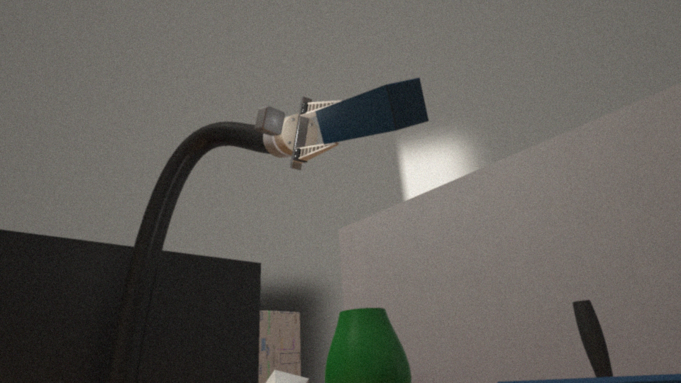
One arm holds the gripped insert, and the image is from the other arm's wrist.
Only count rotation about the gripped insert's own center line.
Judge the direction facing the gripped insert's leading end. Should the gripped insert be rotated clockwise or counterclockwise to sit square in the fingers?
clockwise
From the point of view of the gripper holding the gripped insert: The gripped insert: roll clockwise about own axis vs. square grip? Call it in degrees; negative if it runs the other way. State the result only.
27
